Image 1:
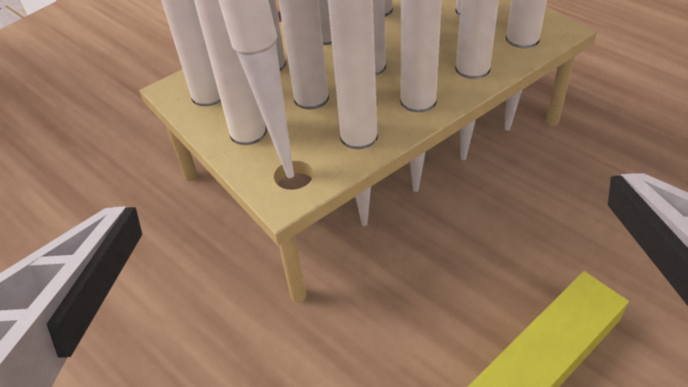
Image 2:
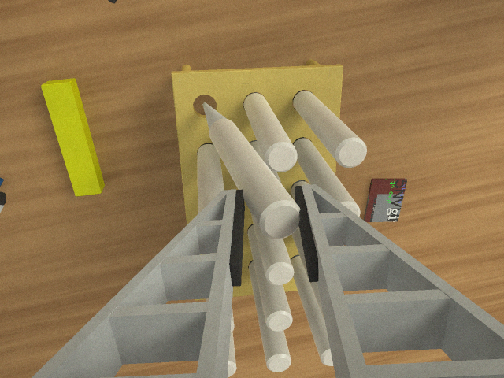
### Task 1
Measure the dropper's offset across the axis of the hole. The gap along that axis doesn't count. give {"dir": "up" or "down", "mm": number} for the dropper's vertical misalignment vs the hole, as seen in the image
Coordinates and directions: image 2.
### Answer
{"dir": "up", "mm": 1.0}
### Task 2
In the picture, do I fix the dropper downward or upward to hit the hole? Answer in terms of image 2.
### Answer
Fix it downward in the picture.
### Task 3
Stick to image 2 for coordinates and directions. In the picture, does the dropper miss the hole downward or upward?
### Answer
It misses upward in the picture.
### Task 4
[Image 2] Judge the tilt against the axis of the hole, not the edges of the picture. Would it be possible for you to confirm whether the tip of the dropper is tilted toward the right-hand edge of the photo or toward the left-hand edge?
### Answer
It is tilted toward the left-hand edge.
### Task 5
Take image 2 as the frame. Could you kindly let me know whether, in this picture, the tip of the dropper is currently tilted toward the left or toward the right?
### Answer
The tip is tilted toward the left.
